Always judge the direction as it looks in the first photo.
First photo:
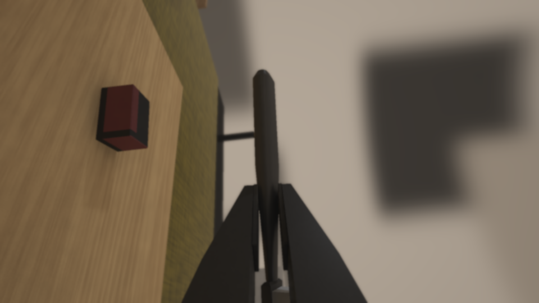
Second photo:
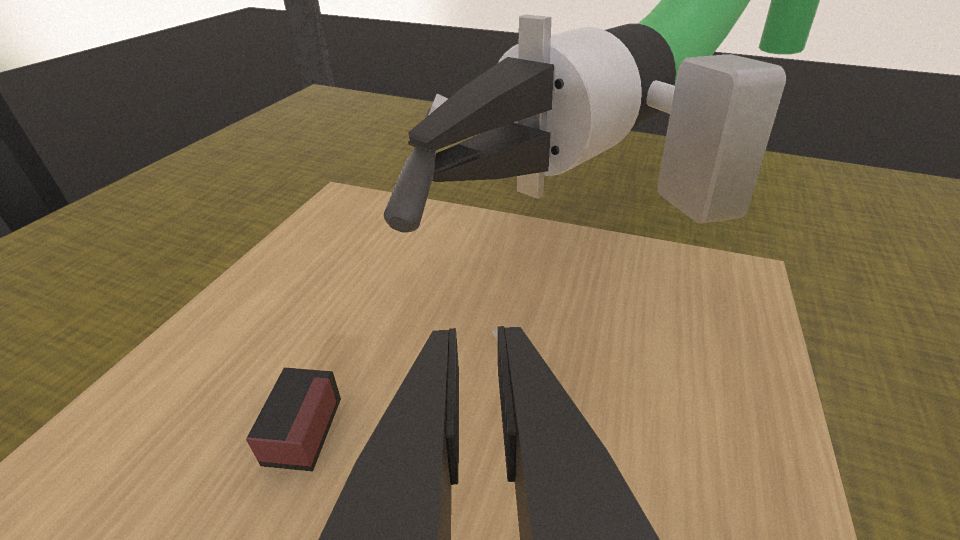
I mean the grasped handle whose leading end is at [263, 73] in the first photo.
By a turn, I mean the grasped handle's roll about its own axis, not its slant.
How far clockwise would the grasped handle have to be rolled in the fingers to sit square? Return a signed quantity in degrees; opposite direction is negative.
26
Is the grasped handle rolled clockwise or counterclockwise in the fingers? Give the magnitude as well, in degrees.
26° counterclockwise
